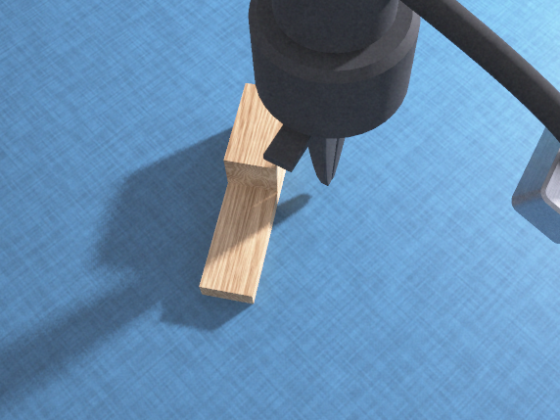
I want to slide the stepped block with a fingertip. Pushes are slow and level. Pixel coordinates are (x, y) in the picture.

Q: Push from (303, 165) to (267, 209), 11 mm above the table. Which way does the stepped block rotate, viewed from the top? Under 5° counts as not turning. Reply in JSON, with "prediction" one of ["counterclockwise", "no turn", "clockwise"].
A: {"prediction": "clockwise"}
